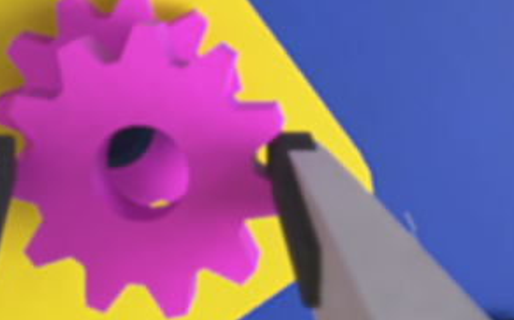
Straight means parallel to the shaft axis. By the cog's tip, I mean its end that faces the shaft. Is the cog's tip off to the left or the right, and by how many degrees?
The right, 7°
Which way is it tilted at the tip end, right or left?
right
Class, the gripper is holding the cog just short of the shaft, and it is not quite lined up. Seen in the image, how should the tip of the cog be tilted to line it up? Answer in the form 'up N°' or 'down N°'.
up 3°
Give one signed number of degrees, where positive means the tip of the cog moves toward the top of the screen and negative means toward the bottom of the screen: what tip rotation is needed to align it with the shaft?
3
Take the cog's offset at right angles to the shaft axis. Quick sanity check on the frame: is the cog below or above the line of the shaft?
Below
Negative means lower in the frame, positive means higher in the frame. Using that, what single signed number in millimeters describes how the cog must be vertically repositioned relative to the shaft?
+3.5 mm
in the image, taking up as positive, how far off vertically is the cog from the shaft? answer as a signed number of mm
-3.5 mm
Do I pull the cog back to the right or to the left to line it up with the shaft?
left
